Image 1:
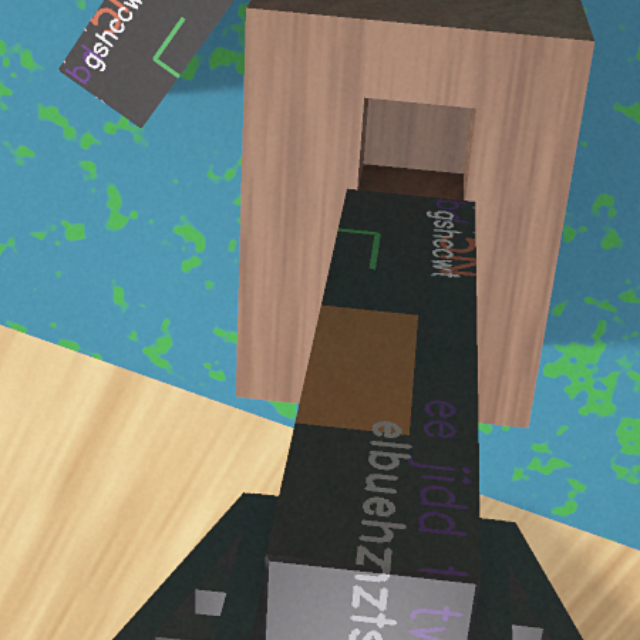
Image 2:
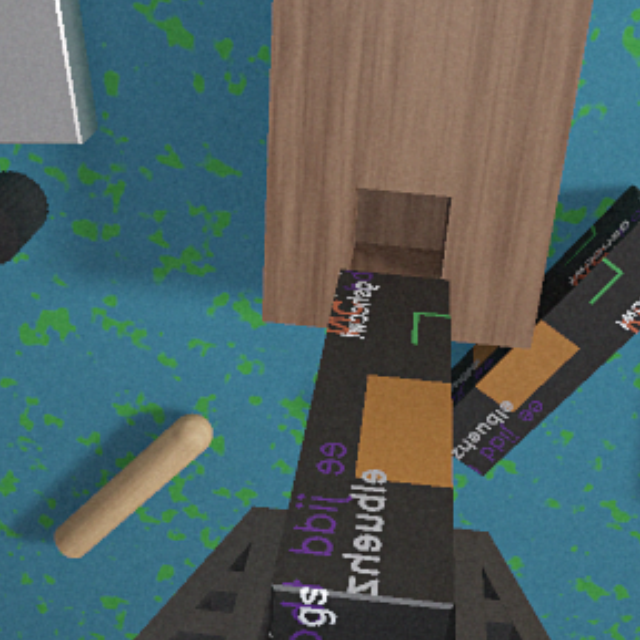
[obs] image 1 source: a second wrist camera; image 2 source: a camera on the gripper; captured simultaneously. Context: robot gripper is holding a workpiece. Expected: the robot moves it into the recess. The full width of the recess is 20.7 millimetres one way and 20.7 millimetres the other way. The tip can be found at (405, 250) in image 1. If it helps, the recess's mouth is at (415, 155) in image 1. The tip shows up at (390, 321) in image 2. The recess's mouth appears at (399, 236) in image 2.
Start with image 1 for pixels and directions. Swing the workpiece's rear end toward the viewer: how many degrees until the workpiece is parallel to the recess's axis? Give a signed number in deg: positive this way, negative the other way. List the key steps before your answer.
If it were straight, the workpiece would be seen about 28° from end-on
It's seen about 28° from end-on
Its rear end leans 28 - 28 = 0°
So: 0
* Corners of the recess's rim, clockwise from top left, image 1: (364, 97), (476, 108), (463, 210), (356, 199)
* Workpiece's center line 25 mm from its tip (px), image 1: (396, 335)
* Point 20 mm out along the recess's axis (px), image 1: (410, 200)
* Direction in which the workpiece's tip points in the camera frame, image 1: [0.08, -0.46, 0.88]
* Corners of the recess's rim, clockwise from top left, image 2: (355, 187), (451, 197), (440, 282), (348, 273)
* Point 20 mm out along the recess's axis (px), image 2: (394, 276)
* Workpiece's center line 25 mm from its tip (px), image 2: (382, 394)
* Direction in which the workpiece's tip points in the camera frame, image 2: [0.07, -0.45, 0.89]
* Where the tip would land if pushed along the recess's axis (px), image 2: (399, 236)
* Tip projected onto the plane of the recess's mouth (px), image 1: (415, 155)
